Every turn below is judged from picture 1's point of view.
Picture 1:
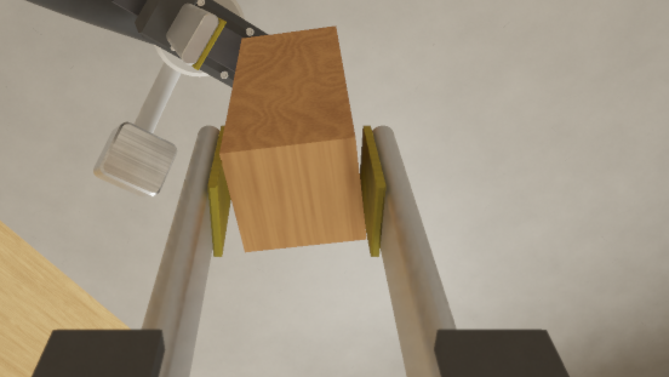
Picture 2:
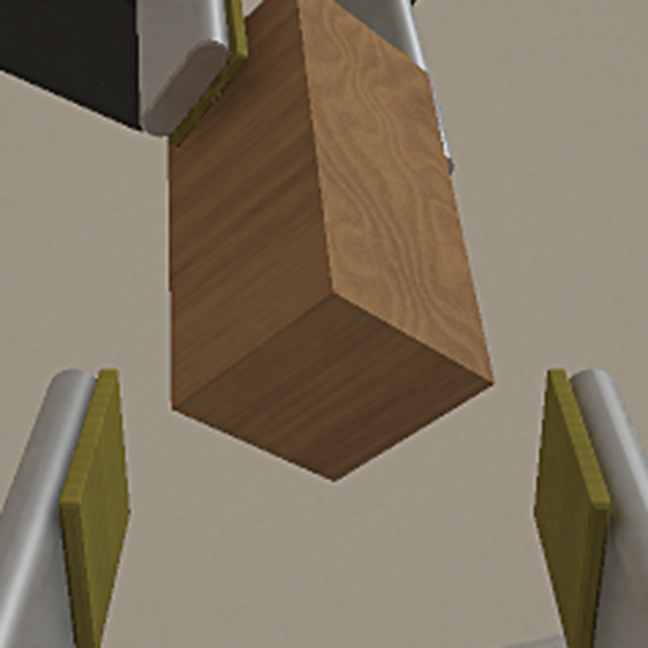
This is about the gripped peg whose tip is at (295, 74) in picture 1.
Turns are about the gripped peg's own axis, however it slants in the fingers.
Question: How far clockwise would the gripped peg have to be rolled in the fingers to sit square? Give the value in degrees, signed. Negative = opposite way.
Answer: +8
